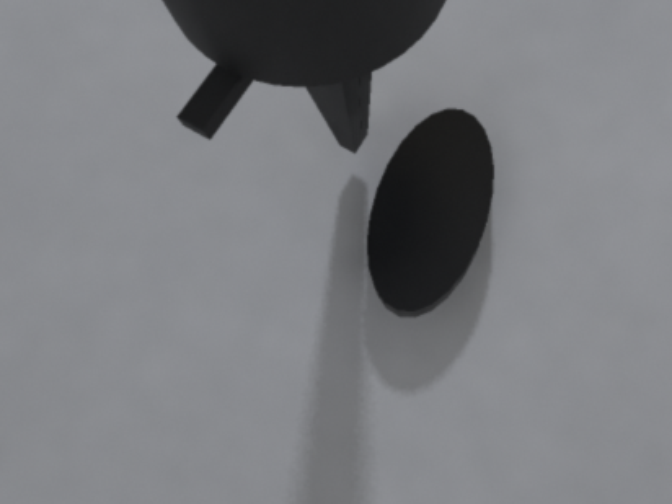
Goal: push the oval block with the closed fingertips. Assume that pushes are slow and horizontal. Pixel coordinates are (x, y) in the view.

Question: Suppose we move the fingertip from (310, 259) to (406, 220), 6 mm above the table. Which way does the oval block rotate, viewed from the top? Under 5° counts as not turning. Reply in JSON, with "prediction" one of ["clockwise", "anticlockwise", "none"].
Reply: {"prediction": "none"}
